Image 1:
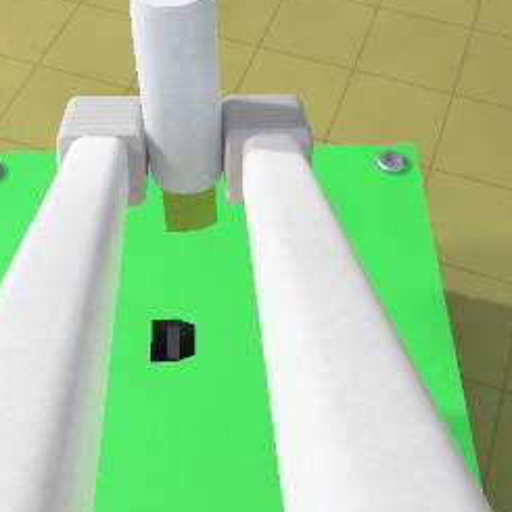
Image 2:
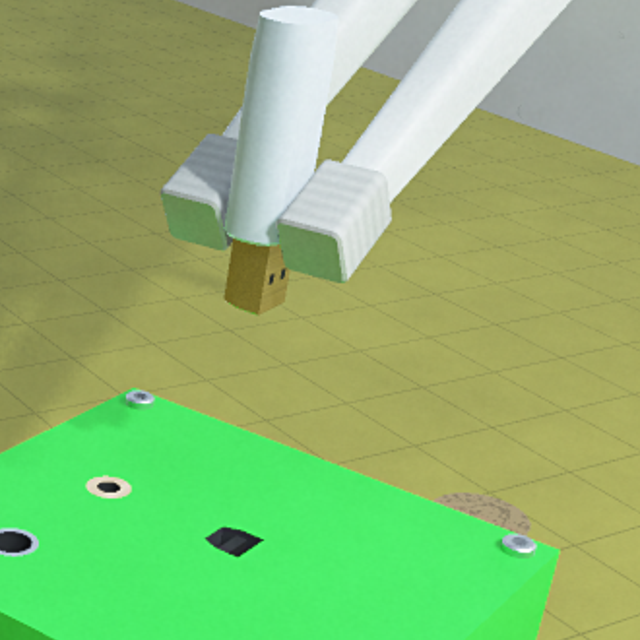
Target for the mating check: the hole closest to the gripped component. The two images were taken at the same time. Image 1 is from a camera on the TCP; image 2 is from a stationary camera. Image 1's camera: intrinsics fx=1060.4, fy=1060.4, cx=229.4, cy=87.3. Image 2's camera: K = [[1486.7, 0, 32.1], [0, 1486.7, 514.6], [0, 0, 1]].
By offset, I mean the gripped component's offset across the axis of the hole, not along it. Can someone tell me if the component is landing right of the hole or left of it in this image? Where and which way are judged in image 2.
It's landing left of it.
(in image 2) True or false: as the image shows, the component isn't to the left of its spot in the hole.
False
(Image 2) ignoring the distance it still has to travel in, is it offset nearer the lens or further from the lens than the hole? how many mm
further from the lens, 5.1 mm
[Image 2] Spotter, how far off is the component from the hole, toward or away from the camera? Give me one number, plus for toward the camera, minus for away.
-5.1 mm
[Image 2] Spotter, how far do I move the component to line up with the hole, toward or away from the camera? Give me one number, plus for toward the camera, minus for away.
+5.1 mm
